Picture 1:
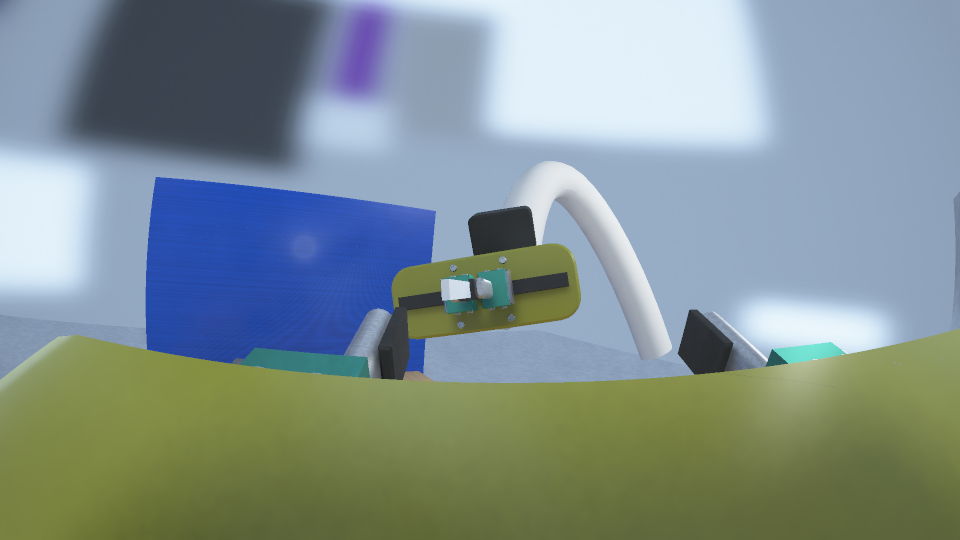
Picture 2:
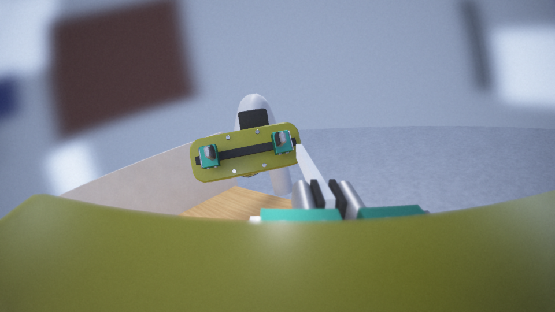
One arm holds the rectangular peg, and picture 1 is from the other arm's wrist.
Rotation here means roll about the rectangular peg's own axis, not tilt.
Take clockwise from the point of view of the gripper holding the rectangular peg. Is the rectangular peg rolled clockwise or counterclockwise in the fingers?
counterclockwise
